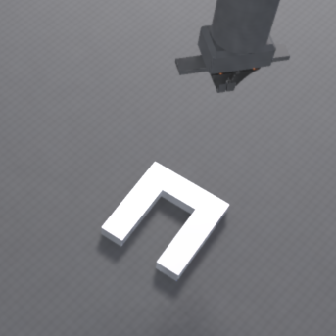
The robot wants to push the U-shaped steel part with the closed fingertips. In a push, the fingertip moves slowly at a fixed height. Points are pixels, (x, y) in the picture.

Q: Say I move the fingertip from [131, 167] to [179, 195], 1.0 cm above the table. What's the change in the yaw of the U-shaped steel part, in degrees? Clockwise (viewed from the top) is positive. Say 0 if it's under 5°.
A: 28
